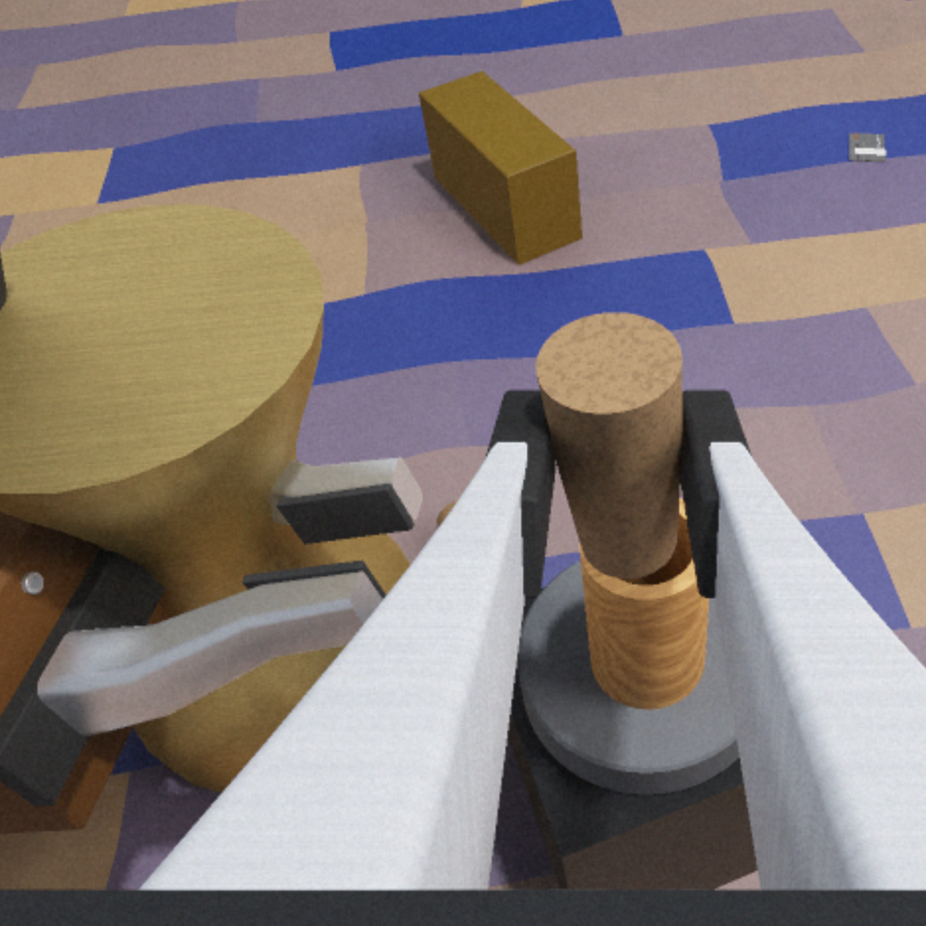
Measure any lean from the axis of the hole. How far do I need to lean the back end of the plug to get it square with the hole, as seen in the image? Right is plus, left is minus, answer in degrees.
3°

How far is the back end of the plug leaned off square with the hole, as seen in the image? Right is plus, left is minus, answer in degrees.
-3°

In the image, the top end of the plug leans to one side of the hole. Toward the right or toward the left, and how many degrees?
Toward the left, 3°

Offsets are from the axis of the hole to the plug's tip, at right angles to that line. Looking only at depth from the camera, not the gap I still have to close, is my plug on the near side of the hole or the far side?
It's on the near side.

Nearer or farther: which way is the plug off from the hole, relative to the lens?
Nearer

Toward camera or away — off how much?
14.7 mm toward the camera.

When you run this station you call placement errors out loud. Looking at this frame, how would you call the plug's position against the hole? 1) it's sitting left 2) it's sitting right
1

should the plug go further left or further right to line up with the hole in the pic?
further right

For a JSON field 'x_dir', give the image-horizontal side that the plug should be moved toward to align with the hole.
right
